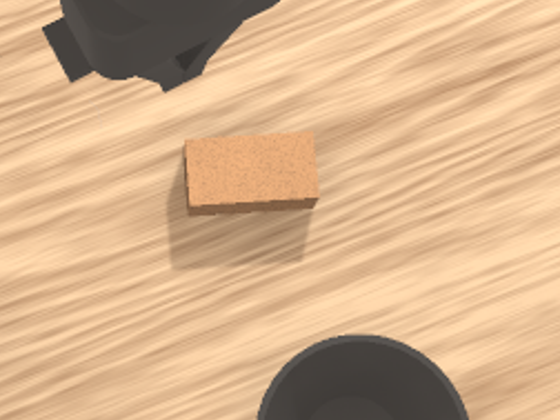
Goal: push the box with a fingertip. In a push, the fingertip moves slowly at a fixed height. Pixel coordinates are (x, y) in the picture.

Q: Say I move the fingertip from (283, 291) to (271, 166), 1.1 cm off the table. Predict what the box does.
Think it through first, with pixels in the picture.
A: In the picture, it goes mostly up.
The center of mass is at (249, 174).
The push's line passes right of the center of mass.
Pushing up, right of the center of mass, turns it counterclockwise.
Answer: It slides, and turns counterclockwise by about 30° (seen from above).
